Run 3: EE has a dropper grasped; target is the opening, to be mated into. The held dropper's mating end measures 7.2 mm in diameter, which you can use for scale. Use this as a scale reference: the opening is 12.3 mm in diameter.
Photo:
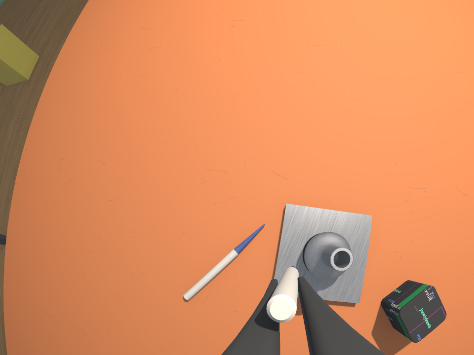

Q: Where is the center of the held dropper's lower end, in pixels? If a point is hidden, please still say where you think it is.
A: (293, 266)
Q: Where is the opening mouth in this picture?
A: (341, 259)
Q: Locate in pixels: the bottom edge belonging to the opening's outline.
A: (342, 268)
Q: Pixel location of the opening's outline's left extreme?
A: (333, 259)
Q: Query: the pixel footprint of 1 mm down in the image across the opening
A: 1.4
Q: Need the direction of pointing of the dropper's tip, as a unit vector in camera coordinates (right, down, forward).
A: [0.21, 0.21, 0.95]
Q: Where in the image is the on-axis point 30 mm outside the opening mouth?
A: (353, 262)
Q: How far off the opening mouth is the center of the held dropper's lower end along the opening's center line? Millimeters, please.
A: Unclear from nearly end-on: roughly 0 to 11 mm. A look from the side would help.
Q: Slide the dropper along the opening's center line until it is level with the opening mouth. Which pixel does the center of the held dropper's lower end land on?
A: (292, 266)
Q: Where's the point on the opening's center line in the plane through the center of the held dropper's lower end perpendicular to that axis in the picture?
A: (343, 259)
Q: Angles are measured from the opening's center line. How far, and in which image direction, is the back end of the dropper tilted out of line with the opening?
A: 4.5° to the left
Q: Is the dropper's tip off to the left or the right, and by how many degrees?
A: The right, 4.5°
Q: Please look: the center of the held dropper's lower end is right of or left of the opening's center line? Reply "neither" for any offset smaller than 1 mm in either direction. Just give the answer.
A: Left
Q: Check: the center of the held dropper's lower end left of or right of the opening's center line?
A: Left
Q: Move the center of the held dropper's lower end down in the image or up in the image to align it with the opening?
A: Up
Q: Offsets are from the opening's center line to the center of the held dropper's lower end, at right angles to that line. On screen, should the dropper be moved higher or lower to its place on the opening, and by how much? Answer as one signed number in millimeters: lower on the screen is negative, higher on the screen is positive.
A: +3.3 mm
